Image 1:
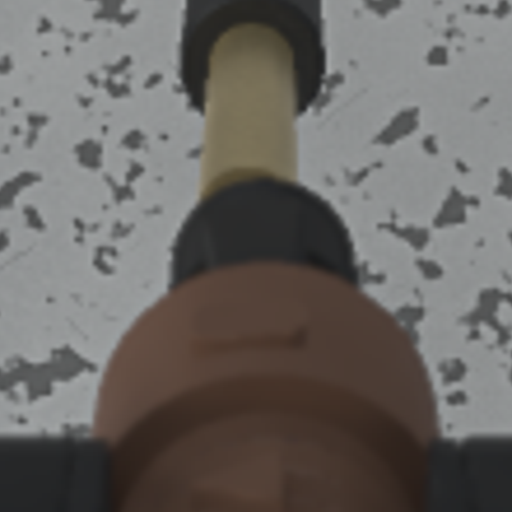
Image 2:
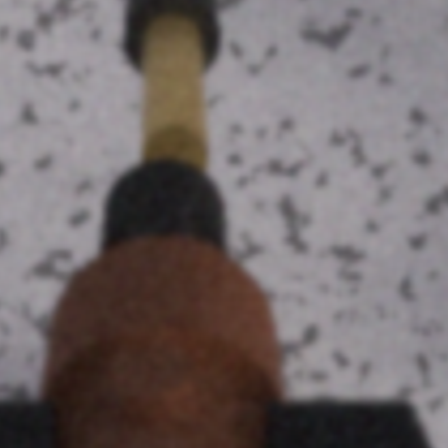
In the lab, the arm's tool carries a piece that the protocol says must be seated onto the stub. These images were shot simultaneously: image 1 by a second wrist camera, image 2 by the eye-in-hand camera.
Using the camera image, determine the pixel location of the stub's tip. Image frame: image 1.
[247, 216]
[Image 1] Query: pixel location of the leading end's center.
[263, 264]
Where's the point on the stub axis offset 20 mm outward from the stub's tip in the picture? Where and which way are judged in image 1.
[244, 330]
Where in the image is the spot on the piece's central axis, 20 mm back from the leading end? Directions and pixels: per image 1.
[265, 396]
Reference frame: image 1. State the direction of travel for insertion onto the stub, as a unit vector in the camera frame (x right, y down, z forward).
[0.00, -0.15, 0.99]
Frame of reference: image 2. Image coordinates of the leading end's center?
[164, 213]
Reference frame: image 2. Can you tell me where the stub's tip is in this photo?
[174, 157]
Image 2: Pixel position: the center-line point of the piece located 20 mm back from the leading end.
[163, 317]
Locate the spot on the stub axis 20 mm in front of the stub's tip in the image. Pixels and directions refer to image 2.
[176, 244]
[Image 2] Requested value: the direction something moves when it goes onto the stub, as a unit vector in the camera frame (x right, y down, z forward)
[0.00, -0.27, 0.96]
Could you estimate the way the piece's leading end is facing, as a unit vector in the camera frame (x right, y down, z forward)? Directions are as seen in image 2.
[0.01, -0.27, 0.96]
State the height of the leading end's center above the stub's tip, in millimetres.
11.5
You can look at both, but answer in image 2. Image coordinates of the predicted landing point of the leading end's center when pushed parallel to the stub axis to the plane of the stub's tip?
[164, 166]
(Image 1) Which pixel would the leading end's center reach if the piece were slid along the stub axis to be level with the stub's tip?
[263, 203]
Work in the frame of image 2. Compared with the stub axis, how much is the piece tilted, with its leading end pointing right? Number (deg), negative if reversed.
0
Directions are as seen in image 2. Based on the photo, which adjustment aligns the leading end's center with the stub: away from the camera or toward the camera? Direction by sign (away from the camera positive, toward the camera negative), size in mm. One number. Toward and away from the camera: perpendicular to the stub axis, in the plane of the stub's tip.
-1.0
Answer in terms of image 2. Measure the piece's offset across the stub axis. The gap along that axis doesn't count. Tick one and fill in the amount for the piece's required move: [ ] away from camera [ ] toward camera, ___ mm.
Toward camera, 1.0 mm
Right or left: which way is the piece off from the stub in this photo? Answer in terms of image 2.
It's off to the left.
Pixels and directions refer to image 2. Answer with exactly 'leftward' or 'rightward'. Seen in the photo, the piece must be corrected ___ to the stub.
rightward
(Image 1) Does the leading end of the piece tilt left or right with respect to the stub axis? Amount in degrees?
0 degrees
